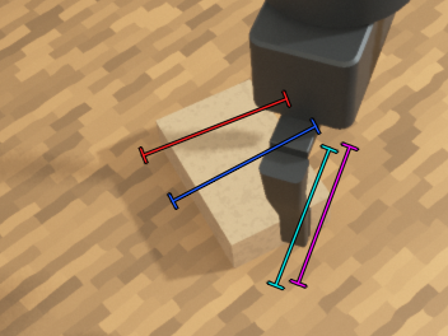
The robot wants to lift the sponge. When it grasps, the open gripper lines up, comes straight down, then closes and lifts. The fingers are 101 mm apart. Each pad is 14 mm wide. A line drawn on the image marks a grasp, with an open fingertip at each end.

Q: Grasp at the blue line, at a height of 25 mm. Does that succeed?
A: Yes
